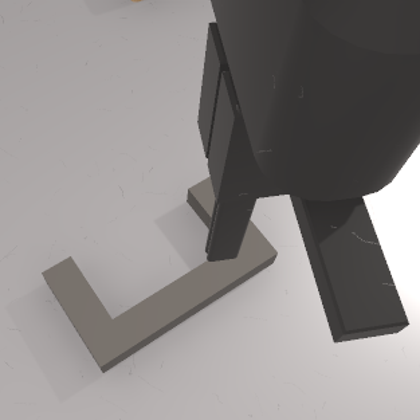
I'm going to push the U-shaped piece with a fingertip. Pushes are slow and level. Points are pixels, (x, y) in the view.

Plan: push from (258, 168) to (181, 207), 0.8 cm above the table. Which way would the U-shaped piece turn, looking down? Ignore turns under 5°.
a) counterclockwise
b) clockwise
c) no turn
a

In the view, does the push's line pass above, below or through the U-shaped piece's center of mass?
Above it

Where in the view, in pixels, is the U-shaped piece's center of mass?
(169, 279)

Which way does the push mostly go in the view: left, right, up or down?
left
